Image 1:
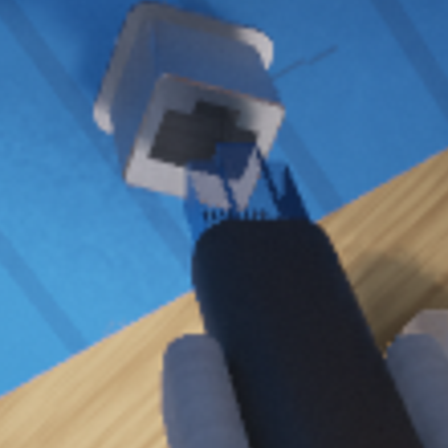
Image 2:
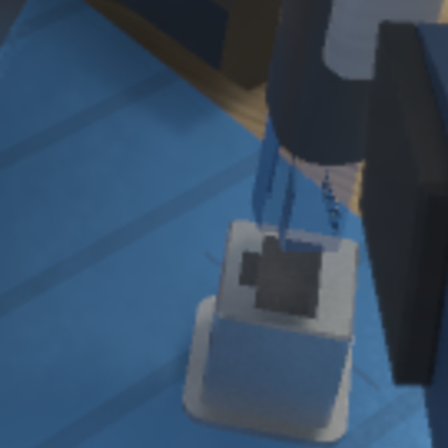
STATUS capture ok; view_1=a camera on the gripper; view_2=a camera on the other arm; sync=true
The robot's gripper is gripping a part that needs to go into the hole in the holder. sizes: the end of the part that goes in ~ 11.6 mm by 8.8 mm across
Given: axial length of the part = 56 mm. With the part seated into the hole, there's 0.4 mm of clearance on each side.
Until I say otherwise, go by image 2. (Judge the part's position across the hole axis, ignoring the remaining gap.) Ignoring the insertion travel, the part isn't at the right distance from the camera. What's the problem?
It's too far from the camera.
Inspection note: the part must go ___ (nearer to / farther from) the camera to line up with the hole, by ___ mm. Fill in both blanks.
Nearer to, 2 mm
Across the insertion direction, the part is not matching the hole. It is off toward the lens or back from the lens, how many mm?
Back from the lens, 2 mm.
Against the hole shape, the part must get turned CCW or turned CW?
CW
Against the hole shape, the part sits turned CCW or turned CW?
CCW
